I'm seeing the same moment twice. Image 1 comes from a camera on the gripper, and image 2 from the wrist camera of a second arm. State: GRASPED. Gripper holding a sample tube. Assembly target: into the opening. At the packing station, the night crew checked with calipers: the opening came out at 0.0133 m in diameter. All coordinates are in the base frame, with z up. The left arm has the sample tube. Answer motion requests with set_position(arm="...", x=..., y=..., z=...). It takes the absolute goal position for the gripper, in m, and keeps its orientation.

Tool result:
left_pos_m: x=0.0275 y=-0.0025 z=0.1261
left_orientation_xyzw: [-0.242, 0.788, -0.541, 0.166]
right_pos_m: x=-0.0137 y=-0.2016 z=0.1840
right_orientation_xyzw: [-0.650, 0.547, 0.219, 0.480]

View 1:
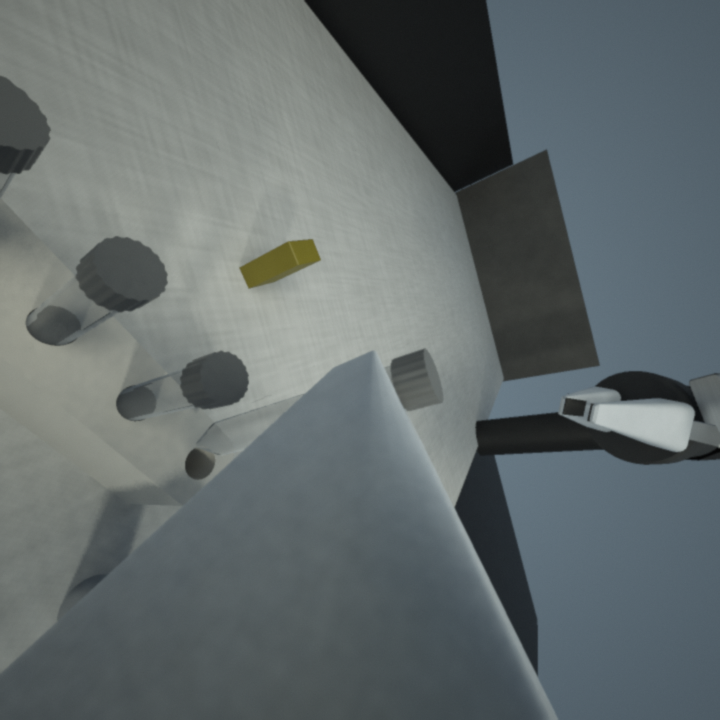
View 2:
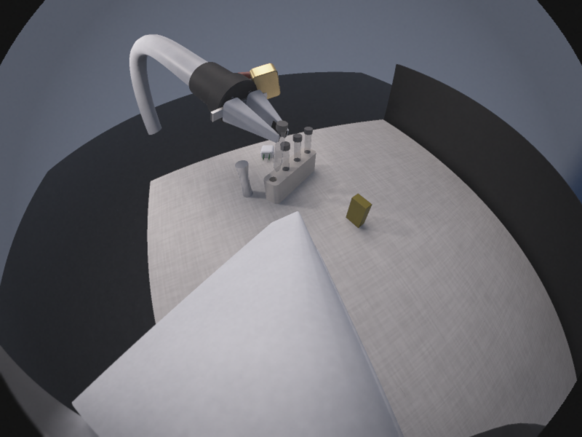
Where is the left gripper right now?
x=0.0275 y=-0.0025 z=0.1261
